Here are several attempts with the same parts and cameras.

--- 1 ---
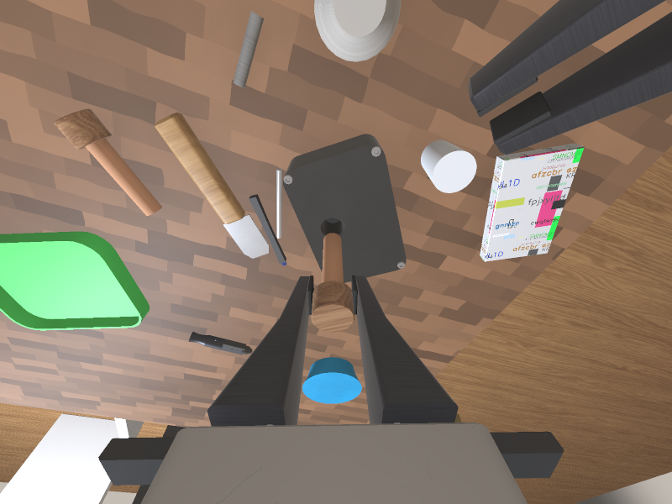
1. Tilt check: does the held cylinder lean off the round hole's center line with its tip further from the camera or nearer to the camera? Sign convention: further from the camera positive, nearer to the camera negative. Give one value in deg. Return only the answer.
-1
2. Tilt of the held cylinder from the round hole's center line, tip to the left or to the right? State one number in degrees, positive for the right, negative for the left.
0
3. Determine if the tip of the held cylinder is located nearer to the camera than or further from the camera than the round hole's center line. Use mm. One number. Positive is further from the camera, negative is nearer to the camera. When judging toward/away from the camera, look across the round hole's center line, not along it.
+6
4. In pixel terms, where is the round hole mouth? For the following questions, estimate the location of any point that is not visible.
(333, 227)
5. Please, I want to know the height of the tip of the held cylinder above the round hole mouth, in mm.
9

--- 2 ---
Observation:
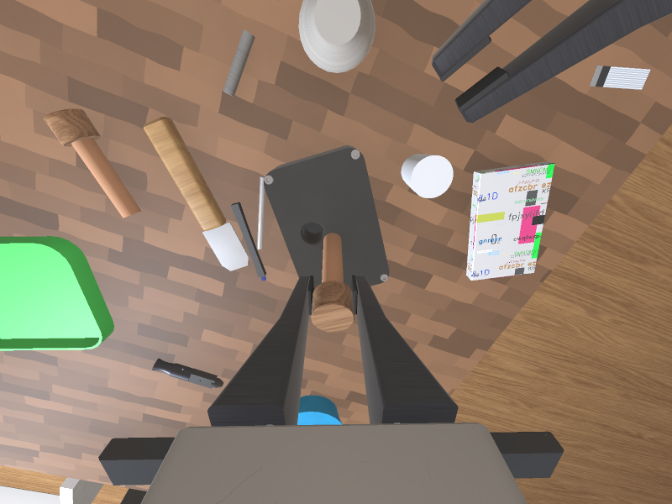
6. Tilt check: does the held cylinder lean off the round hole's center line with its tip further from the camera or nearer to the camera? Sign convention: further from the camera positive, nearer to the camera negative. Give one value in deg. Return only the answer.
-12
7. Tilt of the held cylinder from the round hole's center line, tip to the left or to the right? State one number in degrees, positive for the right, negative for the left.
-1
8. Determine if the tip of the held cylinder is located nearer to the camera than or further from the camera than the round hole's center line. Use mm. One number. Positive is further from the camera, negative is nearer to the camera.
+4
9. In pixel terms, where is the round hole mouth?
(313, 233)
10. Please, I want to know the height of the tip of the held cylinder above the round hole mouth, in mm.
2

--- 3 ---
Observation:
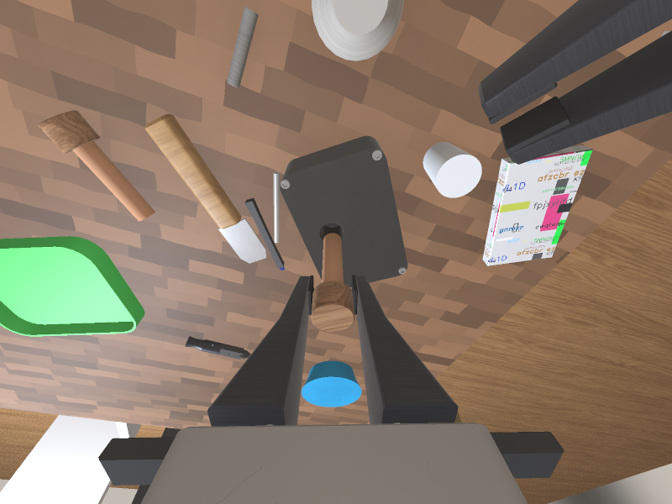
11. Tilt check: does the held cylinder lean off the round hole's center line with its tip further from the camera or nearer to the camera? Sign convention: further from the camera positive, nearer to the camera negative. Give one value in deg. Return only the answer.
0
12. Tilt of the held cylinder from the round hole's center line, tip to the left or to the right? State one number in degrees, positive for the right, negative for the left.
0
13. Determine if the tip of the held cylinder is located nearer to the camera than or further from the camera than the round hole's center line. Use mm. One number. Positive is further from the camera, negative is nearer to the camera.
+6
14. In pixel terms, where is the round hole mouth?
(332, 233)
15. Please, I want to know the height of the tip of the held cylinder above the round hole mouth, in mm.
0

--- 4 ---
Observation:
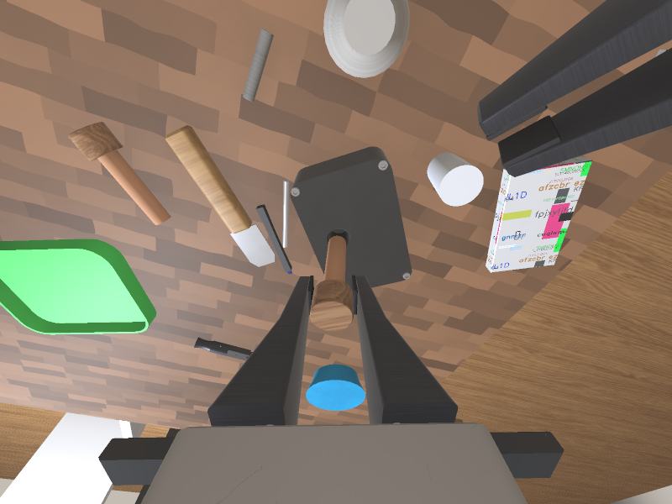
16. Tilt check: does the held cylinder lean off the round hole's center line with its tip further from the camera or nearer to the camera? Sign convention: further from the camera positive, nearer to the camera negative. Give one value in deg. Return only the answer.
+2
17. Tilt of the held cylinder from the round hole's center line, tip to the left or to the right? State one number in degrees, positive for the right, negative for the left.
+2
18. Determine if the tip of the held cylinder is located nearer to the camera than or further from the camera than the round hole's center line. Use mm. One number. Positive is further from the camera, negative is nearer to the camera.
+1
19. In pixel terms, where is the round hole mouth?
(339, 238)
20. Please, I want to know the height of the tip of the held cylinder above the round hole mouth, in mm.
5

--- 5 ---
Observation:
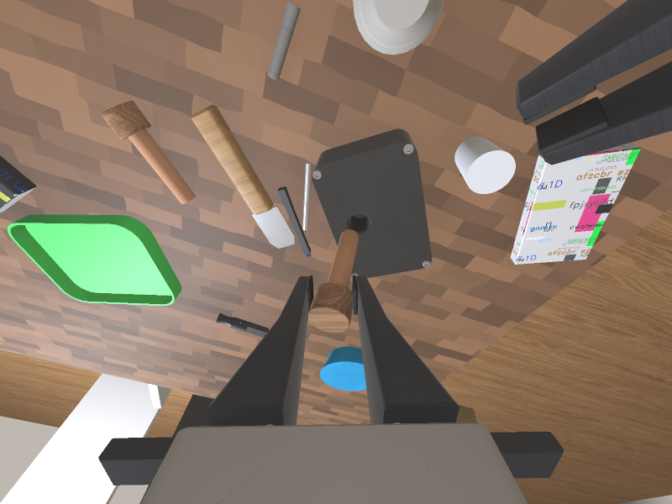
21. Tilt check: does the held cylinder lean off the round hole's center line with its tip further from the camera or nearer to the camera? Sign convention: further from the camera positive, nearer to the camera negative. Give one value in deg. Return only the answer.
-2
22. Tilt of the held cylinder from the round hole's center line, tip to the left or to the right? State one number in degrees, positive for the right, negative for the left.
+6
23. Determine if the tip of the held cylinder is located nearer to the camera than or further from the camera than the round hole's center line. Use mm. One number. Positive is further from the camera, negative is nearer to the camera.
+4
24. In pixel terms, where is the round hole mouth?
(359, 223)
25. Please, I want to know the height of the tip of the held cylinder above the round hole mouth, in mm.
12

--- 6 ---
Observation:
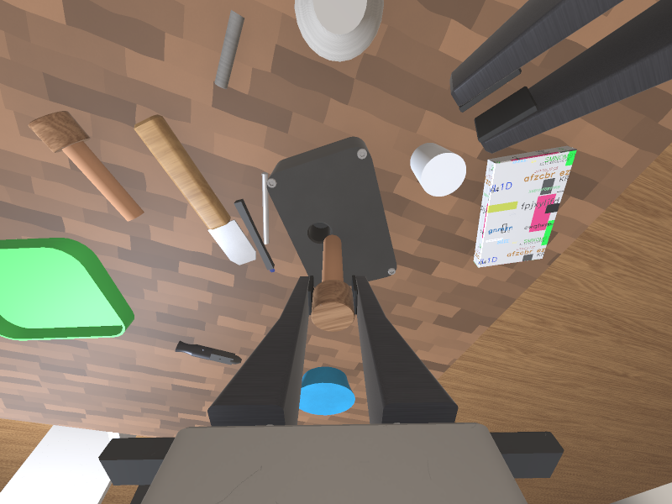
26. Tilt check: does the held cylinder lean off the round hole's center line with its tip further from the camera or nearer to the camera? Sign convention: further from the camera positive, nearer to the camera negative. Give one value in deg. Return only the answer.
0
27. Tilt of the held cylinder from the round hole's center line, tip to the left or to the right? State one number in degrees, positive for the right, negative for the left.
0
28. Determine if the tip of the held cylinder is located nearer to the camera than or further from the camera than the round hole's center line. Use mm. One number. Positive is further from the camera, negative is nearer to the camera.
+8
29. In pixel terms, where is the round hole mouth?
(320, 233)
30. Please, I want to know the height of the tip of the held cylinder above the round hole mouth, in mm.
0

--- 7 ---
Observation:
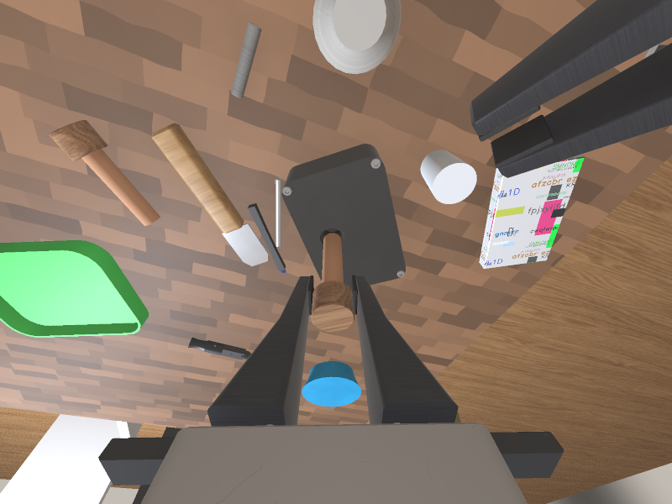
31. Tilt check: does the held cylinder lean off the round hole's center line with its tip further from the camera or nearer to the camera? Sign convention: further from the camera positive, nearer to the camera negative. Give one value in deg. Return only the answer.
0
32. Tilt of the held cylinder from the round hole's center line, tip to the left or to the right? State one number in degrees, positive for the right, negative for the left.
0
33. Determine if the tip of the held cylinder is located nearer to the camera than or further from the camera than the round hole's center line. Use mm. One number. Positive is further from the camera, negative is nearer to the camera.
0
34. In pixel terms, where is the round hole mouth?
(332, 237)
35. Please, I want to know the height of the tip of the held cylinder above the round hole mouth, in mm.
4

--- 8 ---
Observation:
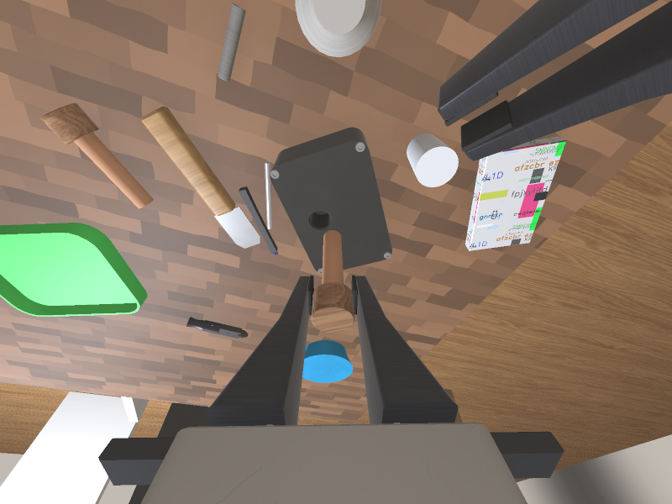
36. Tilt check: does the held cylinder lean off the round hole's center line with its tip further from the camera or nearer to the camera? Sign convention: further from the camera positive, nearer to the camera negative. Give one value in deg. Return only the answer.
0
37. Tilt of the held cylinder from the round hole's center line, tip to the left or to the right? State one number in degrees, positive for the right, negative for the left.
0
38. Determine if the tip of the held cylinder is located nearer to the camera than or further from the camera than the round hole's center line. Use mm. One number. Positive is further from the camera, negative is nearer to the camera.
+3
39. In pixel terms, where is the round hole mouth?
(320, 220)
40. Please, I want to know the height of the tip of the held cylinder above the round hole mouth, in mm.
19
